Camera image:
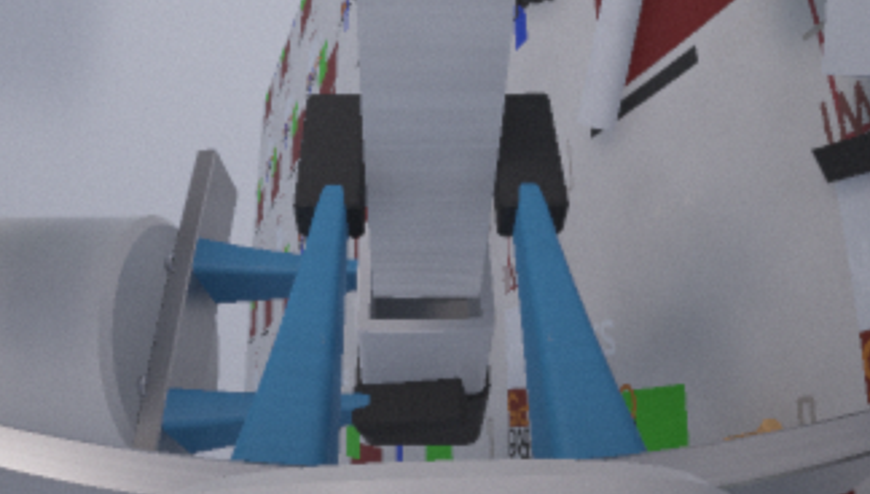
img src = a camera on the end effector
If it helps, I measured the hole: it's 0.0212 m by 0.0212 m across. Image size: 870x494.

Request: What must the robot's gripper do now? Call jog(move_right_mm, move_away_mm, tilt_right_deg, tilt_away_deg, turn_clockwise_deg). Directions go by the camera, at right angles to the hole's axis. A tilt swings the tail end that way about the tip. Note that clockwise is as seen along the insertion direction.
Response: jog(0.0, 0.0, 0, 0, 0)
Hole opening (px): (424,273)
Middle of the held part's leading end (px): (425,254)
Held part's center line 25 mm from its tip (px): (427,173)
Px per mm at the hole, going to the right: 5.1
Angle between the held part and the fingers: 90°
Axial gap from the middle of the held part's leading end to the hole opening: 7.1 mm
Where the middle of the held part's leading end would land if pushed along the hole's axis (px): (424,273)
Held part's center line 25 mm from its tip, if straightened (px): (427,173)
